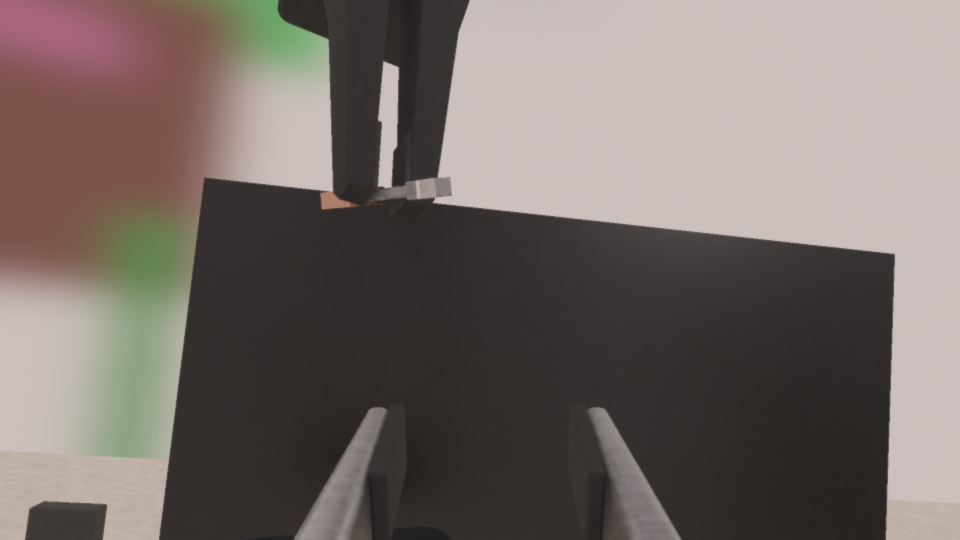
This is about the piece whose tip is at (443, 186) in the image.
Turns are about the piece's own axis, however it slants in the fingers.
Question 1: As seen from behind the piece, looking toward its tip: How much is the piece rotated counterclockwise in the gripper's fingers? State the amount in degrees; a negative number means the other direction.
-20
